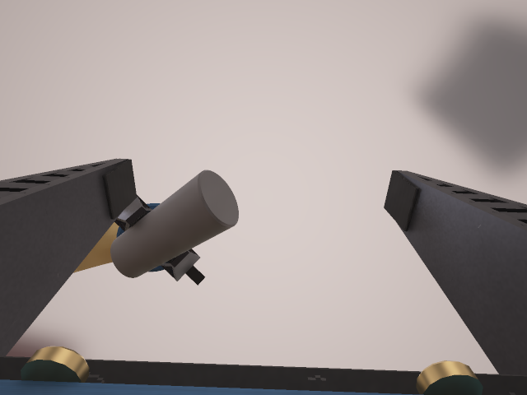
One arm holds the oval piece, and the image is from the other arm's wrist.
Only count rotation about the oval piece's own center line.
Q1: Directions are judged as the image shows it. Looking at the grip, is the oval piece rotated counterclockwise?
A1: no
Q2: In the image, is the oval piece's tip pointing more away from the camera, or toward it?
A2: toward
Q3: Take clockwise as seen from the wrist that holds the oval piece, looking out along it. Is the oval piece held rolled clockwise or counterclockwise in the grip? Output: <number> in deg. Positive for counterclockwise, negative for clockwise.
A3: 18
